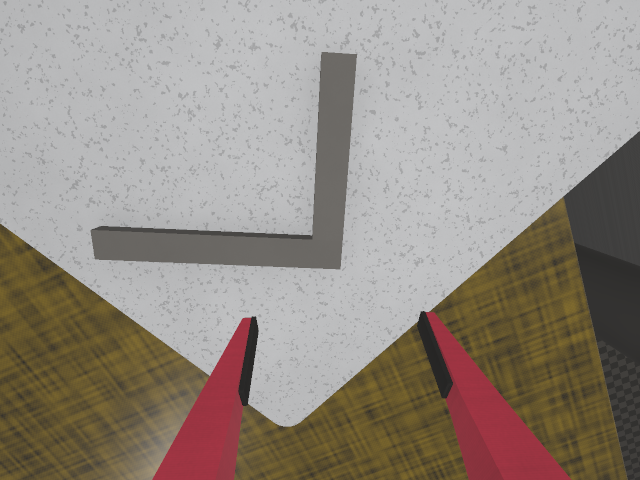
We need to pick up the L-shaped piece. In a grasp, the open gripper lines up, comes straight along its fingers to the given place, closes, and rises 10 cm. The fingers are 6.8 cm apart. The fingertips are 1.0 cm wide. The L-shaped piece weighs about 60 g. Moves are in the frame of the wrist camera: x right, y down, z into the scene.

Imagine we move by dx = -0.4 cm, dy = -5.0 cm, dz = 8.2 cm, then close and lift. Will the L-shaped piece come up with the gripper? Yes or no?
Yes

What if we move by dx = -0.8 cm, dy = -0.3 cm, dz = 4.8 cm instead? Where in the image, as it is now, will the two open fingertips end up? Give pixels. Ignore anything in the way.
(260, 295) and (378, 292)

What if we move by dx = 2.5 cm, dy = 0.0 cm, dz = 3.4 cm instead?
(317, 306) and (444, 302)

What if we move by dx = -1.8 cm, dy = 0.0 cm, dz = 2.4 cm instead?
(231, 310) and (368, 306)

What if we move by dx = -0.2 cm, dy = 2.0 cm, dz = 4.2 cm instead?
(268, 340) and (390, 336)

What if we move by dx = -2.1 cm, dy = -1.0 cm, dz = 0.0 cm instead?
(208, 299) and (370, 295)

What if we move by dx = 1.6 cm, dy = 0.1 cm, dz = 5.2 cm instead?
(302, 301) and (417, 298)

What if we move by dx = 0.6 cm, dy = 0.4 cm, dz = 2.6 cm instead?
(279, 316) and (414, 312)

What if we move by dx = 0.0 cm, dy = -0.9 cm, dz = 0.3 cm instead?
(259, 300) and (416, 296)
